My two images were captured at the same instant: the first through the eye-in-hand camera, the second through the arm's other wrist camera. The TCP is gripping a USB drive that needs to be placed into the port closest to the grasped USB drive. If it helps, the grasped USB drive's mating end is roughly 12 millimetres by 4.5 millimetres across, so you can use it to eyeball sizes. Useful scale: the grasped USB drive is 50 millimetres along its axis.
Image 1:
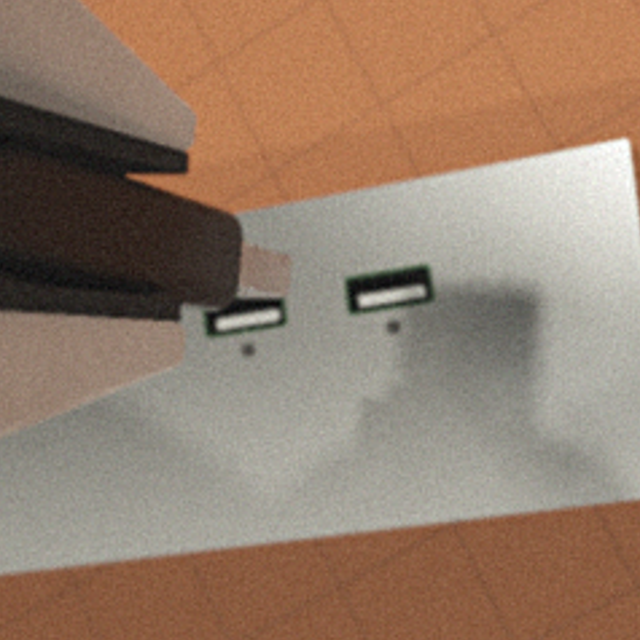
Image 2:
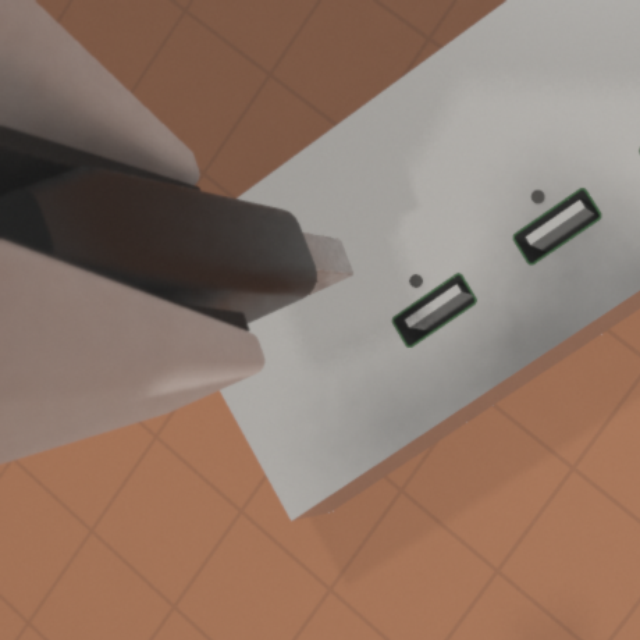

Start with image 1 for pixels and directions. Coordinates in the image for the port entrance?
(388, 289)
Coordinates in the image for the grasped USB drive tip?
(240, 275)
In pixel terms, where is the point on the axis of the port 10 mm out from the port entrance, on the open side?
(360, 285)
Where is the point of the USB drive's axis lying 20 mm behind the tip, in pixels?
(131, 248)
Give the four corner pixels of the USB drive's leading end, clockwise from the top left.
(191, 253), (293, 255), (289, 298), (188, 295)
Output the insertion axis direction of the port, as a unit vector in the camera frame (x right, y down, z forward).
[0.24, 0.05, 0.97]
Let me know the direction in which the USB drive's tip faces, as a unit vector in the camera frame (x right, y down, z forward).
[0.25, 0.11, 0.96]
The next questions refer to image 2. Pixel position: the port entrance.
(434, 310)
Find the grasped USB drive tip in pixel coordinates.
(302, 277)
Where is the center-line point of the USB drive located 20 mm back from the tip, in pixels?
(211, 268)
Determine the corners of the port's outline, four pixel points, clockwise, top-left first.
(392, 319), (459, 273), (476, 301), (408, 347)
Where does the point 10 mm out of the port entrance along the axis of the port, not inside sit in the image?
(408, 305)
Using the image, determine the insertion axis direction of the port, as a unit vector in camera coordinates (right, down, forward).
[0.24, 0.05, 0.97]
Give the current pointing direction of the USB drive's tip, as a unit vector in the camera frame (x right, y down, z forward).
[0.21, -0.01, 0.98]
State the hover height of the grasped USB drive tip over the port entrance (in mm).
41
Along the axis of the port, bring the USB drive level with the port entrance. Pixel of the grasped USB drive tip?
(434, 305)
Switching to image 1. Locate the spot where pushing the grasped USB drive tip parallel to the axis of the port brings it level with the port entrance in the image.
(386, 295)
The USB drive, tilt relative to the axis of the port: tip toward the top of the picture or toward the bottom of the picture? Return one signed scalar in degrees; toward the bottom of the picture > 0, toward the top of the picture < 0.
3.5
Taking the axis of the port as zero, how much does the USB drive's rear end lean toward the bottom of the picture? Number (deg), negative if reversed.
-3.5
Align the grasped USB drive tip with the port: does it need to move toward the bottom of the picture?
no
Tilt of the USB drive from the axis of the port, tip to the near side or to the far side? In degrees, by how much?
1.0° to the near side
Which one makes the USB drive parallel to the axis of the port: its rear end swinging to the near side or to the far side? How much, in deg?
1.0° to the near side
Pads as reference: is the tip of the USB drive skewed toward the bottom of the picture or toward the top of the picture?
down
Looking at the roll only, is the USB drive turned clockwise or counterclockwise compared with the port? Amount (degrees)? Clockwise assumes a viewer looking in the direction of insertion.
10.4° clockwise
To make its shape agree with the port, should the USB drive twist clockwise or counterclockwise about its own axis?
counterclockwise
